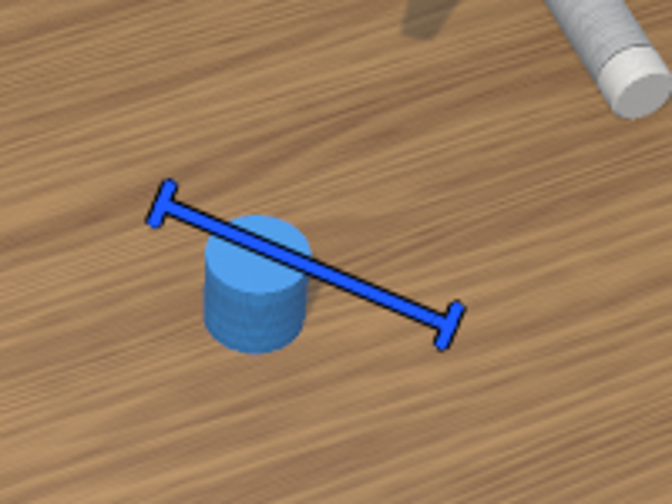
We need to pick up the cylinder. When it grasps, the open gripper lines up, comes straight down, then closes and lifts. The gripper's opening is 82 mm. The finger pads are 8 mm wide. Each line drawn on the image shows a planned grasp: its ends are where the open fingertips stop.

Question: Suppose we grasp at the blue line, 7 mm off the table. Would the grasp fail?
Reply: Yes
